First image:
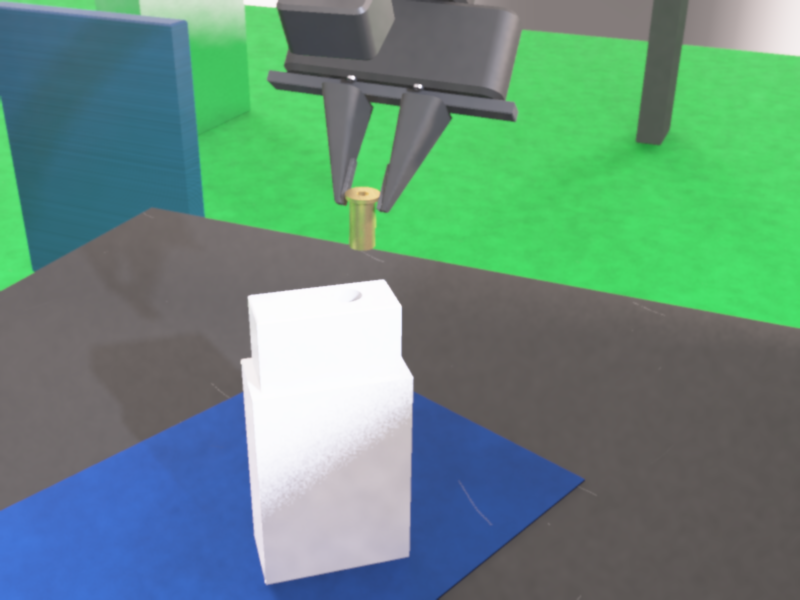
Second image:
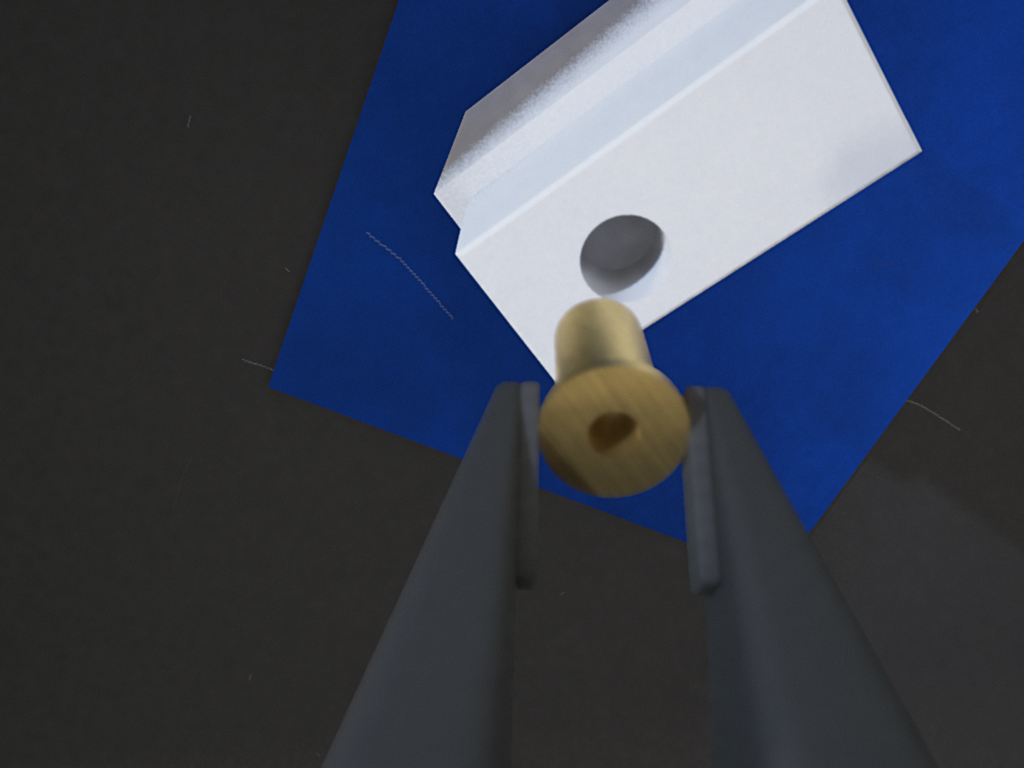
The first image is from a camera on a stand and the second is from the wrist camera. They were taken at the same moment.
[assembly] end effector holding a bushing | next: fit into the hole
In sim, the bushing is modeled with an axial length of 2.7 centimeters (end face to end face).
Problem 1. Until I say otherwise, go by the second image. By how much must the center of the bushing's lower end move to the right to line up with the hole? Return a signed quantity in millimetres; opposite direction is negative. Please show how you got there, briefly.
Leading end at (598, 339), hole at (625, 259)
Gap along the axis ≈ 27.2 mm
Pushed straight in, it lands at (584, 276)
Its miss has a component of 44.4 px to the left
Scale that way ≈ 5.96 px/mm
Offset = 44.4 / 5.96 = 7.4 mm
Answer: 7.4

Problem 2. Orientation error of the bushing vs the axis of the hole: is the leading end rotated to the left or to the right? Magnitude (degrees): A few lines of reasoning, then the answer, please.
Leading end at (598, 339)
20 mm back along its center line: (609, 406)
If it were straight, that would be at (613, 405)
The difference has a component of 3.7 px to the left
At about 8.42 px/mm, that's 3.7 / 8.42 = 0.4 mm
Its tail end leans asin(0.4 / 20) = 1° that way, so its leading end points to the right
Answer: Right, 1°

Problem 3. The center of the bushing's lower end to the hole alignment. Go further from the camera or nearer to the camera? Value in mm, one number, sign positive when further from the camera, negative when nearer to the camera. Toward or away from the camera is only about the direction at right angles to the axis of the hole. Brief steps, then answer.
The second image: leading end at (598, 339), hole at (625, 259)
The first image: leading end at (362, 245), hole at (347, 295)
Let g be the gap along the axis, d the offset away from the second image's camera, and s the offset to the right in the second image
s ≈ -7.4 mm
In the second image it looks 9.1 mm out along the axis: 0.33 g + 0.94 d + 0.08 s = 9.1
In the first image it looks 24.3 mm out along the axis: 0.89 g + 0.45 d + 0.03 s = 24.3
Solving: g = 27.2 mm, d = 0.8 mm
Answer: -0.8
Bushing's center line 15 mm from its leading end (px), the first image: (362, 216)
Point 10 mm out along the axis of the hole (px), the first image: (347, 277)
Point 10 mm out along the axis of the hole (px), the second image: (632, 278)
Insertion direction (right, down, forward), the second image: [0.01, -0.44, 0.90]
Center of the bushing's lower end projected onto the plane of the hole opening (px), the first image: (362, 294)
